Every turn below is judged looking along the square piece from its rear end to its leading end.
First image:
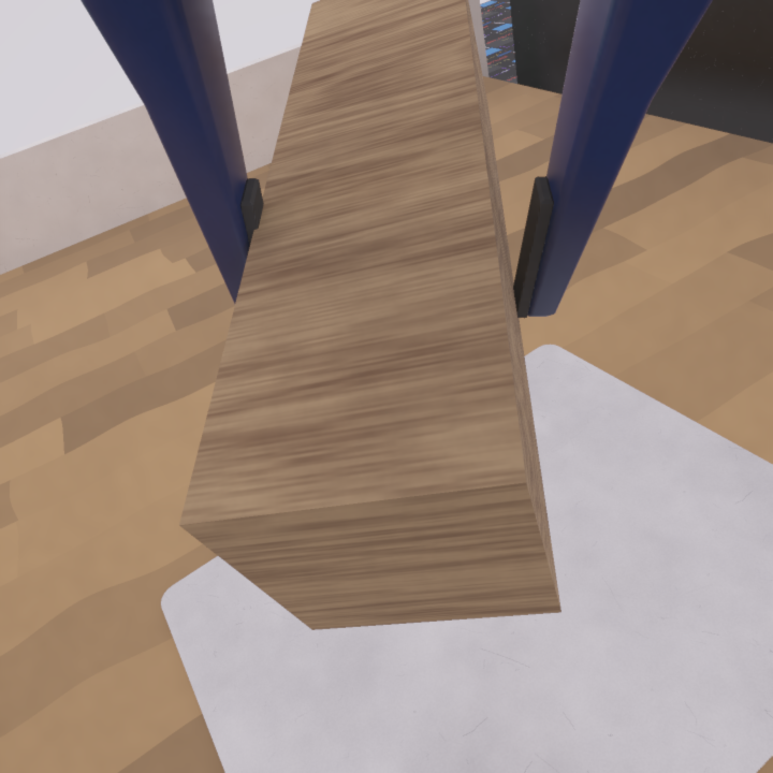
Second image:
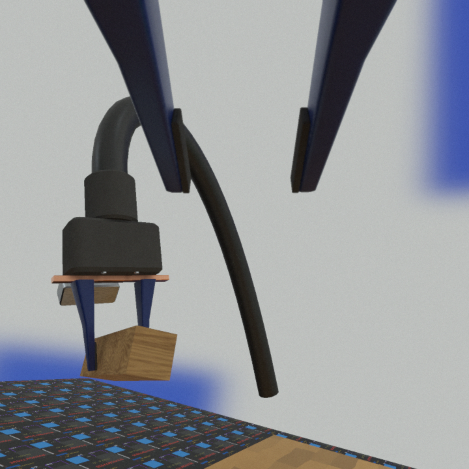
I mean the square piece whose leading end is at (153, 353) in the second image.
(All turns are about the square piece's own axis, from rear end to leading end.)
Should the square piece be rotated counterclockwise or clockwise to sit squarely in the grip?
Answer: Clockwise
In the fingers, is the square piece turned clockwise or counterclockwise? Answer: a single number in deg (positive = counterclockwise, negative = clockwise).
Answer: 17
